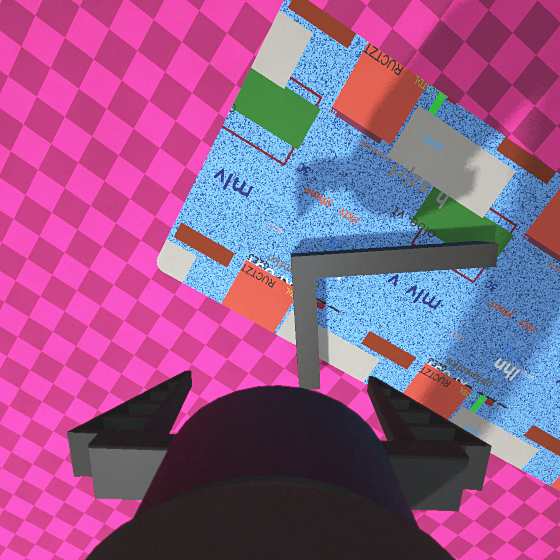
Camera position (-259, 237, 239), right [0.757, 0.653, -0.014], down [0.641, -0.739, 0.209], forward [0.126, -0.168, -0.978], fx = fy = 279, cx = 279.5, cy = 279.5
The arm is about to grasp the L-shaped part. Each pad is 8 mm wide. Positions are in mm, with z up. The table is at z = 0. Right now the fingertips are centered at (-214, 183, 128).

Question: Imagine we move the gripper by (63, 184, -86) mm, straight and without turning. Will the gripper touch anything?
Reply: No
